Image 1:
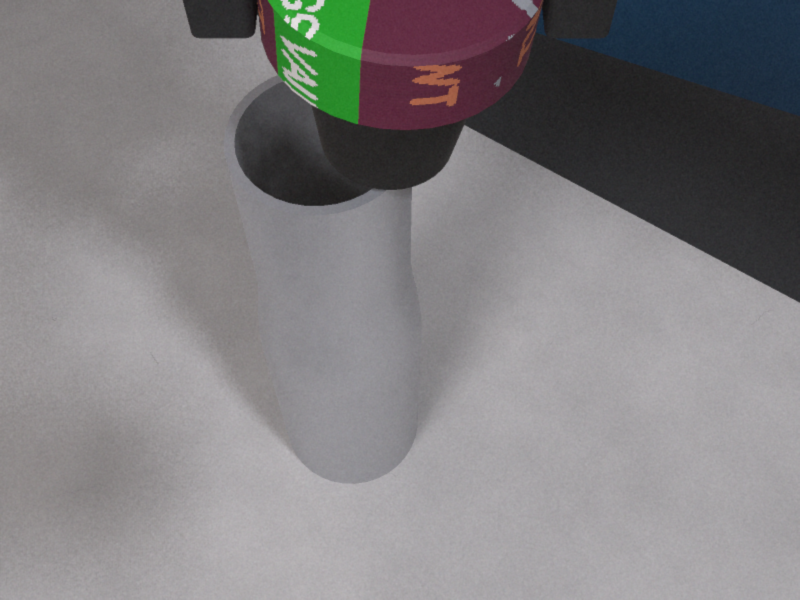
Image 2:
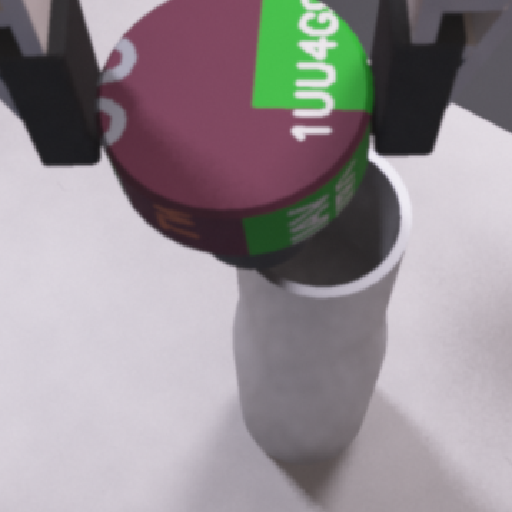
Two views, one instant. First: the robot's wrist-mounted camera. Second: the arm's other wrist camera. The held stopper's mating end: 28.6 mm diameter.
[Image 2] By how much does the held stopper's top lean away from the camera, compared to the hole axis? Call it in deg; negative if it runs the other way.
0
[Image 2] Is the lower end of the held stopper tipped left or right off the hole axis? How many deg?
Right, 4°
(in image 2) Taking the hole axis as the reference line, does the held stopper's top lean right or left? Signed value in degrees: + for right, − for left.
-4
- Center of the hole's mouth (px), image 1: (318, 137)
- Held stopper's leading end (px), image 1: (387, 135)
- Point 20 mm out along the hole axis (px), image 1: (308, 53)
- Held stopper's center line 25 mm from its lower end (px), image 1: (396, 26)
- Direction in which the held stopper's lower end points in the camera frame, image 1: [-0.06, 0.49, 0.87]
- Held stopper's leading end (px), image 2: (255, 210)
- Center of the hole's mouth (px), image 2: (321, 212)
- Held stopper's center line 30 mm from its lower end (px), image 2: (238, 122)
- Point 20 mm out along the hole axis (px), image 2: (326, 157)
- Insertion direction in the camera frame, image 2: [0.02, 0.43, 0.90]
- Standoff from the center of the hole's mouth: 1 mm
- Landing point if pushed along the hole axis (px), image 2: (255, 213)
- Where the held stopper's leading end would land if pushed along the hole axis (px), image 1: (387, 138)
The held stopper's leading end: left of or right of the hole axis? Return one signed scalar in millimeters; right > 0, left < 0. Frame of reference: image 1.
+12
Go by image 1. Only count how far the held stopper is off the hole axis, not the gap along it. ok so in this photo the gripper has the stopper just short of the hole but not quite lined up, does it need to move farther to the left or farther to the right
farther to the left
